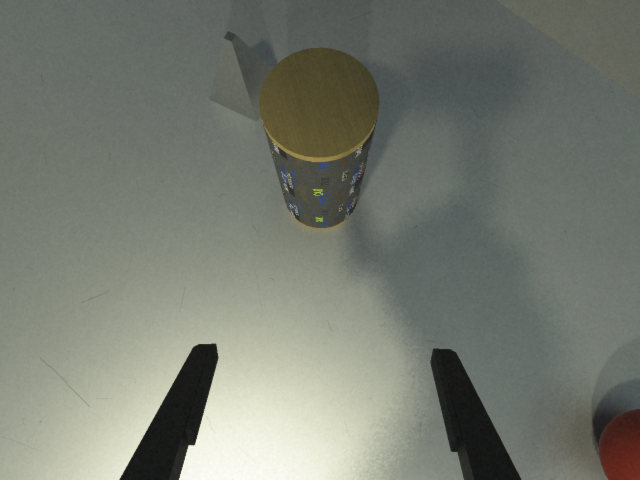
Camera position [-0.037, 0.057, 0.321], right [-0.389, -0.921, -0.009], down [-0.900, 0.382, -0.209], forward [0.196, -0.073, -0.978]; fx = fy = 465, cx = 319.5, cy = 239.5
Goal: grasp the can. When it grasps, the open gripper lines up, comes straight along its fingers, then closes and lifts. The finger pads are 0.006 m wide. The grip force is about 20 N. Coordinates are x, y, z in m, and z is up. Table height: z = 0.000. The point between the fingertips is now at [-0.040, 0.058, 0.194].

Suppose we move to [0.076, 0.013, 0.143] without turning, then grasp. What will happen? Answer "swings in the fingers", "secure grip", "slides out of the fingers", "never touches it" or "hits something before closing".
never touches it
